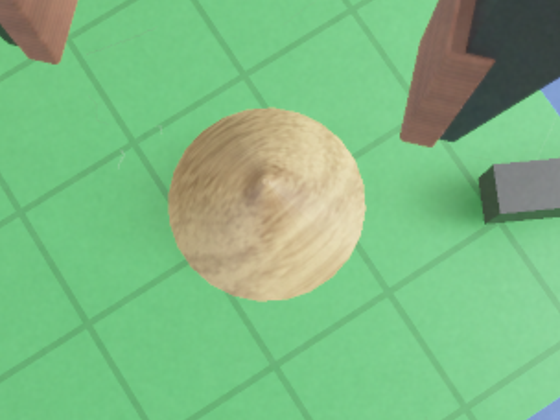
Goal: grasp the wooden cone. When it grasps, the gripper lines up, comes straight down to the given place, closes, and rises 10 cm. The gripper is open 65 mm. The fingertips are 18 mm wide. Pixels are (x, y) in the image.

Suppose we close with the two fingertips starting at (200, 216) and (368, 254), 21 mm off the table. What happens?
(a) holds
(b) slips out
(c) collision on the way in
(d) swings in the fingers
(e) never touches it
b
